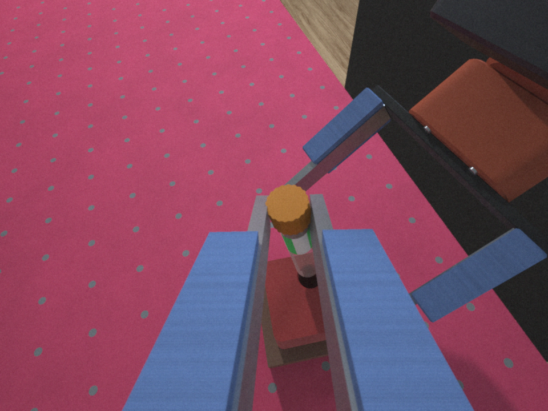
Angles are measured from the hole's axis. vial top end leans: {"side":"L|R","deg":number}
{"side":"L","deg":9}

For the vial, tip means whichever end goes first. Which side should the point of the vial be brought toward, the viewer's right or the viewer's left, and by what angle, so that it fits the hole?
The viewer's left, 9°

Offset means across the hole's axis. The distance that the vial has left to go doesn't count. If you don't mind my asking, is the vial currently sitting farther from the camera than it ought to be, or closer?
farther

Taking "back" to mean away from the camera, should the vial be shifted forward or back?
forward

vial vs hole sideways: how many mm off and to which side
2 mm, left

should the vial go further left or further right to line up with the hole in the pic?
further right

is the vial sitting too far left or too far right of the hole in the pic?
too far left
